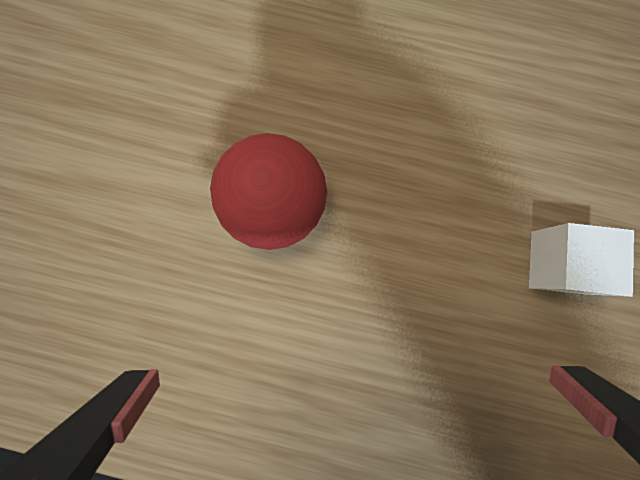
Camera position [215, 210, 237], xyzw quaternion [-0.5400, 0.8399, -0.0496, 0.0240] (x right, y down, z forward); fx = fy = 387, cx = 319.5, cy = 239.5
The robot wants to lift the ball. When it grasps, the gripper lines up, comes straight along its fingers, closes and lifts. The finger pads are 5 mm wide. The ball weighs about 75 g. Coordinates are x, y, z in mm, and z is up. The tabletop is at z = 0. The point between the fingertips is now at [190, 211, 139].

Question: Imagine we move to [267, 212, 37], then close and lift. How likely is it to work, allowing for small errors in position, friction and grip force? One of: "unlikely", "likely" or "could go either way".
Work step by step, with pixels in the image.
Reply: Open fingertips: [179, 192] and [362, 192]
Their height above the table: 37 mm
Way in: clear.
The fingers overlap it by 25 mm from their tips.
Width at the pads: 60 mm
Once gripped, the pads press on it about 10° from head-on.
Weight: about 75 g
Center of mass: [269, 192]
The pads can hold that.
Answer: likely
